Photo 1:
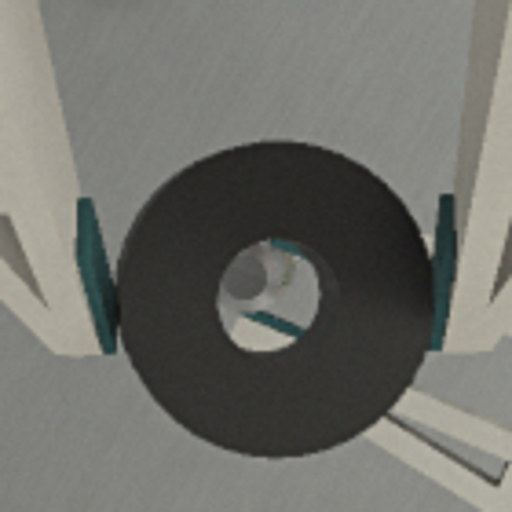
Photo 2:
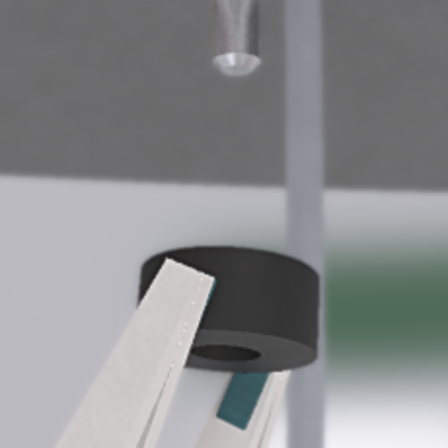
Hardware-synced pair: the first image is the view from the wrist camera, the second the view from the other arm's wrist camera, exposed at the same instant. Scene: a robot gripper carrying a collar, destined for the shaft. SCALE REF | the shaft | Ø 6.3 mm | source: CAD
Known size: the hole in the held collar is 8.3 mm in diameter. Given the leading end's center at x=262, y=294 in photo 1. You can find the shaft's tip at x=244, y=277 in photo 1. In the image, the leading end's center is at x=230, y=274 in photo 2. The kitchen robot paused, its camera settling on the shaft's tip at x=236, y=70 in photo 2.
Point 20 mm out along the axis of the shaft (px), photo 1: x=234, y=288
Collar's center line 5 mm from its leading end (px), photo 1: x=270, y=297
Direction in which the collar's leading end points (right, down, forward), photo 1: [-0.13, -0.17, 0.98]
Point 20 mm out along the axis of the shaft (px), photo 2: x=237, y=222
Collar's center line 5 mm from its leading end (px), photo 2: x=228, y=314
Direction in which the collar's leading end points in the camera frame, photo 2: [0.05, -0.87, 0.49]
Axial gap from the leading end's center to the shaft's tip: 2.69 cm
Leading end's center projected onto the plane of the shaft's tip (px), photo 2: x=229, y=64
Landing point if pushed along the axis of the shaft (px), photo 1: x=271, y=278
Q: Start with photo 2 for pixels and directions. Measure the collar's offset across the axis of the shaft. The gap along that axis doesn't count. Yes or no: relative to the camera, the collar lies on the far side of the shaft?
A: No
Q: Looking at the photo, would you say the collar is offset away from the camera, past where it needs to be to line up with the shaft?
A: No
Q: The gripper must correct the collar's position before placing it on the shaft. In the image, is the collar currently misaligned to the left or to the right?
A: To the left
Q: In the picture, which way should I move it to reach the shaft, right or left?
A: right
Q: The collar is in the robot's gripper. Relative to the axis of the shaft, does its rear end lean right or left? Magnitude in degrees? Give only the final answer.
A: 4° left
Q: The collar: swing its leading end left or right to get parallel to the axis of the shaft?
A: Left
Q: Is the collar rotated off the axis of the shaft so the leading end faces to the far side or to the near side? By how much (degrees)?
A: 7° to the far side
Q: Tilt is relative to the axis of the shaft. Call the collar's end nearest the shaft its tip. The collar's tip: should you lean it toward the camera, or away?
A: toward
